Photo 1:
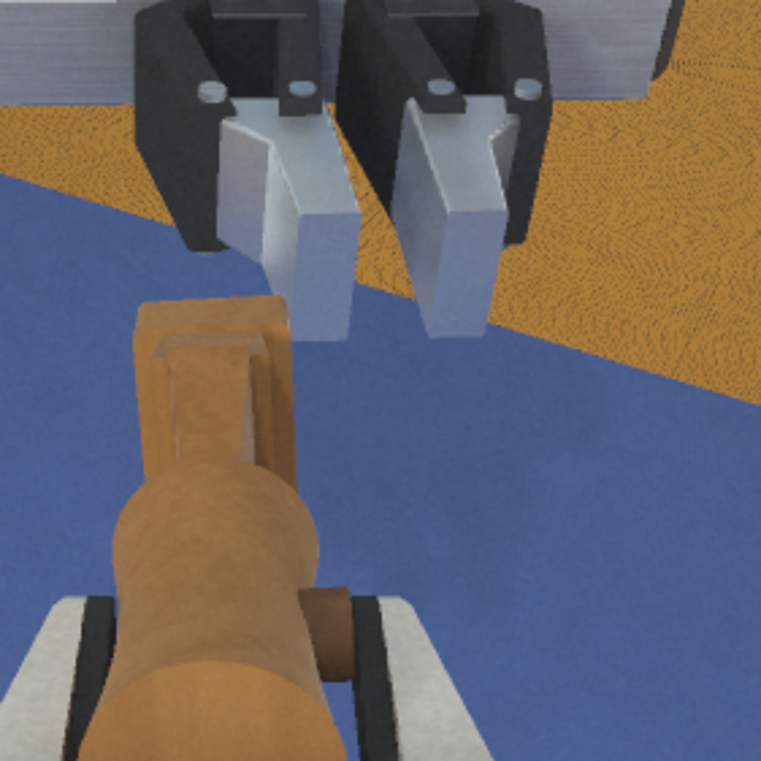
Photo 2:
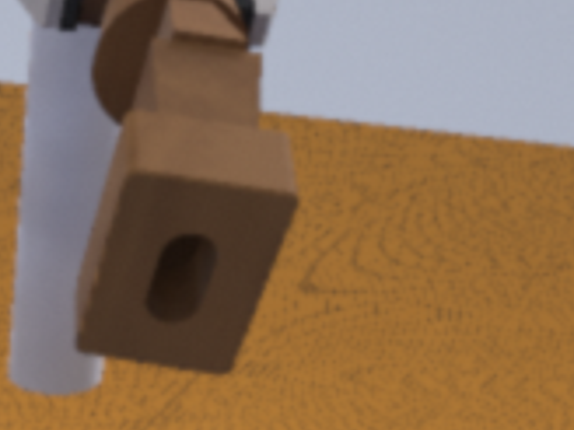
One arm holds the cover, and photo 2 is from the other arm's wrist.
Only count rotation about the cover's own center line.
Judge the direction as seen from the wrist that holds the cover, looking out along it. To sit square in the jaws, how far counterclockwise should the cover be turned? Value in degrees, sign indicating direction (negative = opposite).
-3
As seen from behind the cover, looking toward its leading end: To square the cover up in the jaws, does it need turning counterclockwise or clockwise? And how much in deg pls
3° clockwise
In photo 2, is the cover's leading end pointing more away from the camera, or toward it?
toward
